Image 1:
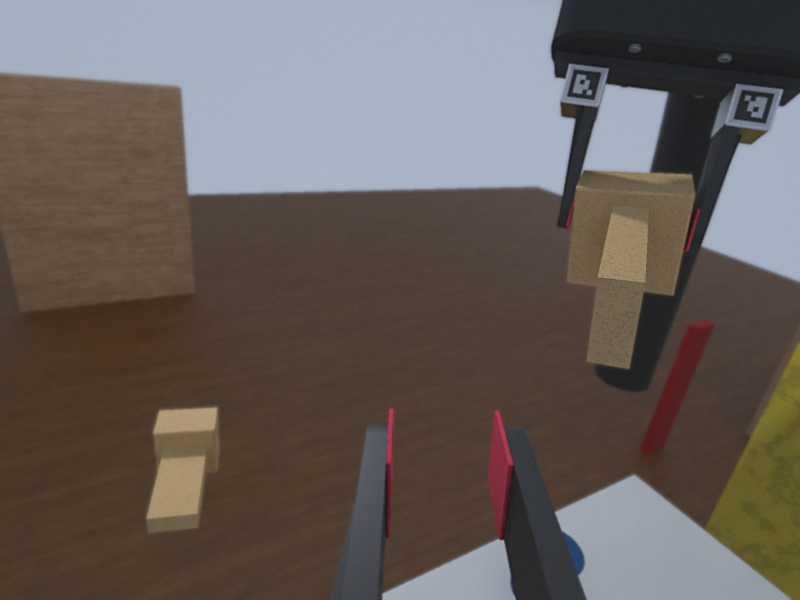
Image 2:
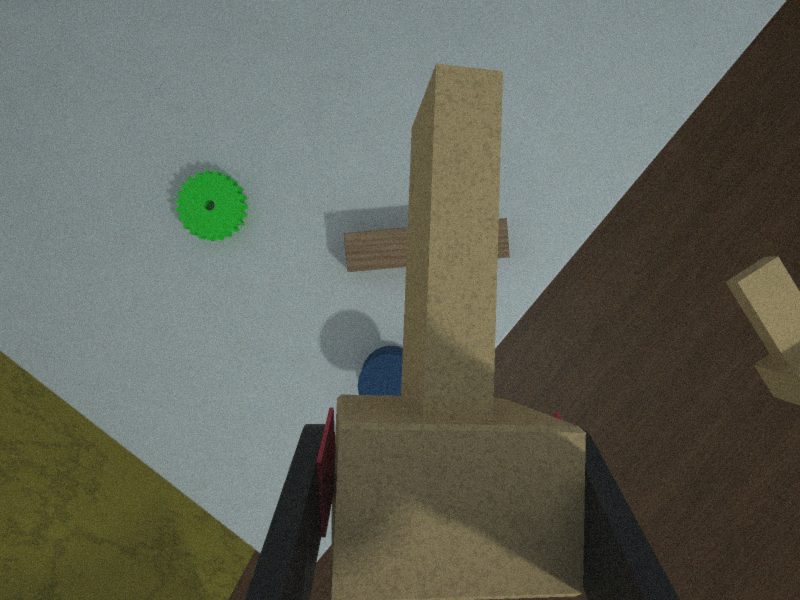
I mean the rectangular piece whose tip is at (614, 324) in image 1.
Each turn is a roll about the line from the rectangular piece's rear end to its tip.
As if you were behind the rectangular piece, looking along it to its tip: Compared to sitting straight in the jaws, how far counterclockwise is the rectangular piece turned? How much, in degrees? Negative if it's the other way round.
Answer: -8
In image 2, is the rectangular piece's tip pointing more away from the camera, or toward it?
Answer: Away
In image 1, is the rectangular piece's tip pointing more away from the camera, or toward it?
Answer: Toward
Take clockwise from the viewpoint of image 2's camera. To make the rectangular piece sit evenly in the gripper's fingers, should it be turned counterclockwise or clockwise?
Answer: Counterclockwise
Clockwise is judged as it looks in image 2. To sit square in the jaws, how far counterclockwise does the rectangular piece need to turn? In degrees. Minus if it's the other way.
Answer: 8
